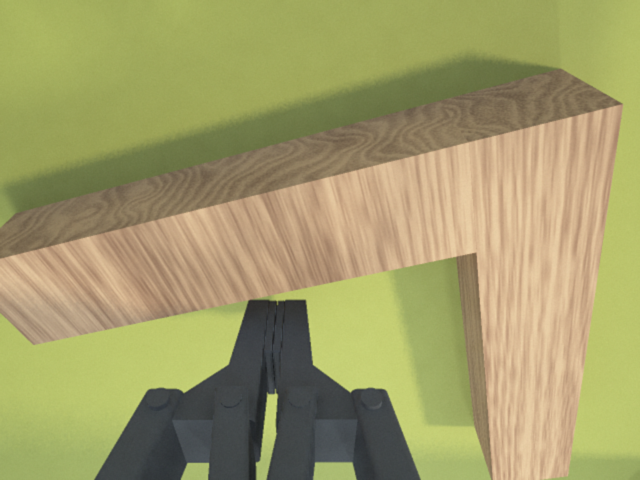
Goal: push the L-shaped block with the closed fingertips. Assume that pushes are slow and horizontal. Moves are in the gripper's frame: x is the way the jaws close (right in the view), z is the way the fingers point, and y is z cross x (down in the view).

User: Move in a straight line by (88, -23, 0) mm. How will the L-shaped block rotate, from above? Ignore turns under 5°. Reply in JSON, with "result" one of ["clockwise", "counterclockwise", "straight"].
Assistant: {"result": "straight"}

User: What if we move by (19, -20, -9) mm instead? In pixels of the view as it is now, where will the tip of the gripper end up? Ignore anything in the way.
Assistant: (349, 291)
